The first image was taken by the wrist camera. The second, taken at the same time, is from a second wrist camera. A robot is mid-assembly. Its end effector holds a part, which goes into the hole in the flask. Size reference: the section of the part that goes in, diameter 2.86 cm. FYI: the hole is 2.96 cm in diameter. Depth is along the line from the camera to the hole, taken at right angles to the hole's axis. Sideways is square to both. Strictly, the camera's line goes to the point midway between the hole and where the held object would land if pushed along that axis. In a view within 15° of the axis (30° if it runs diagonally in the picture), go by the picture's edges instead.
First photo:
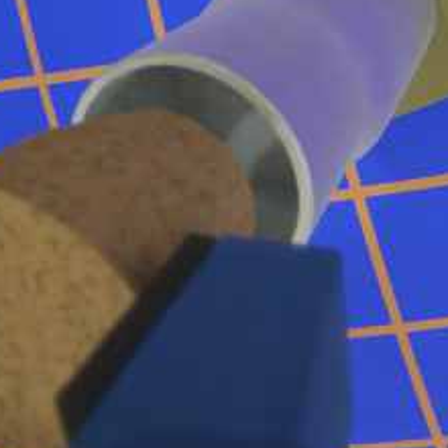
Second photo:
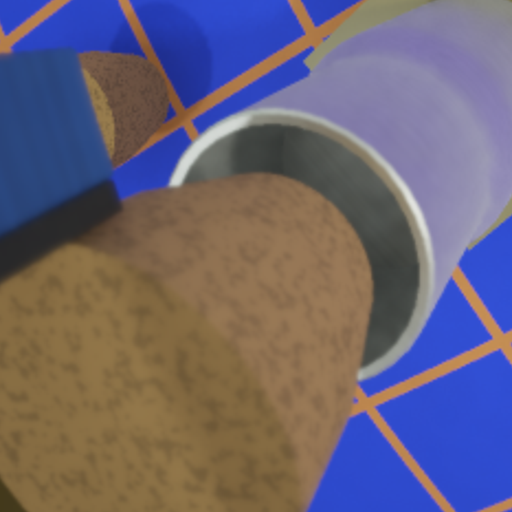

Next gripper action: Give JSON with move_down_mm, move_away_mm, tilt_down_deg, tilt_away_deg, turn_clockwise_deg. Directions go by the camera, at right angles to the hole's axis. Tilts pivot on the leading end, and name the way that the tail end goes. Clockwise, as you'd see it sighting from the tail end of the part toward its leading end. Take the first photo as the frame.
{"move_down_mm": 0.1, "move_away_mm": -0.1, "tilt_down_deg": 0, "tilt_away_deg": 0, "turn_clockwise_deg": 0}
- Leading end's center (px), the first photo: (167, 198)
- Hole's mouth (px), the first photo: (182, 183)
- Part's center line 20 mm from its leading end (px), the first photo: (89, 277)
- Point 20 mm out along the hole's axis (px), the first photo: (110, 257)
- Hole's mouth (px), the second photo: (289, 256)
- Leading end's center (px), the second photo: (274, 272)
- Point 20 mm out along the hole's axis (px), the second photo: (212, 333)
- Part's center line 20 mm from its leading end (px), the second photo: (191, 356)
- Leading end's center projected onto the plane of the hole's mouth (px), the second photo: (290, 257)
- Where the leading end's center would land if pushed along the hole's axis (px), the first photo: (181, 183)
